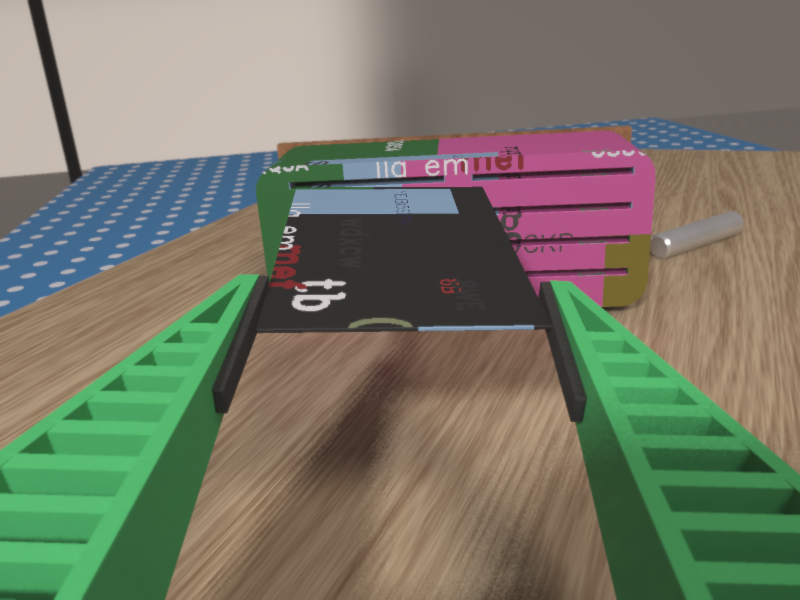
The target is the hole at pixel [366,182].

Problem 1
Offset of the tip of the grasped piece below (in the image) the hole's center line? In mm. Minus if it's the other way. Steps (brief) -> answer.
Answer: Tip at [390, 188], hole at [366, 182]
Gap along the axis ≈ 46.0 mm
Pushed straight in, it lands at [401, 157]
Its miss has a component of 25.8 px up in the image
Scale that way ≈ 2.81 px/mm
Offset = 25.8 / 2.81 = 9.2 mm
=> -9.2
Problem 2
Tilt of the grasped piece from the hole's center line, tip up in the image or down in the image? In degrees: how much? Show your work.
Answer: Tip at [390, 188]
50 mm back along its center line: [397, 254]
If it were straight, that would be at [371, 240]
The difference has a component of 13.9 px down in the image
At about 4.2 px/mm, that's 13.9 / 4.2 = 3.3 mm
Its tail end leans asin(3.3 / 50) = 4° that way, so its tip points up in the image
=> 4 degrees up
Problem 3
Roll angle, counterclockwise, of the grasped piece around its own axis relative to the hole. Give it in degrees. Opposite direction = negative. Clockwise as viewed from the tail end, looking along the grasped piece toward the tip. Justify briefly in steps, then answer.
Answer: Across its tip, its midline runs from [301, 188] to [477, 188]
Matched to the hole, that would run from [302, 194] to [477, 181]
So it's rolled about 4° clockwise
=> -4
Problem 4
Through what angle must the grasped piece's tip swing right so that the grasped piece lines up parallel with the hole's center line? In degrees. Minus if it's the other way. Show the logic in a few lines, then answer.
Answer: Tip at [390, 188]
50 mm back along its center line: [397, 254]
If it were straight, that would be at [371, 240]
The difference has a component of 25.5 px right
At about 4.39 px/mm, that's 25.5 / 4.39 = 5.8 mm
Its tail end leans asin(5.8 / 50) = 7° that way, so its tip points left
=> 7
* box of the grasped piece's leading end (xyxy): [301, 186, 477, 190]
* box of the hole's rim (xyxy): [289, 176, 443, 189]
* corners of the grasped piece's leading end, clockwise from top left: [301, 187], [477, 186], [477, 189], [301, 190]
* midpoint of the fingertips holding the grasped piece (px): [403, 288]
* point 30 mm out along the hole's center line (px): [355, 204]
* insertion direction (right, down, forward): [0.07, -0.38, 0.92]
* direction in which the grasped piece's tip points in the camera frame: [-0.05, -0.44, 0.90]
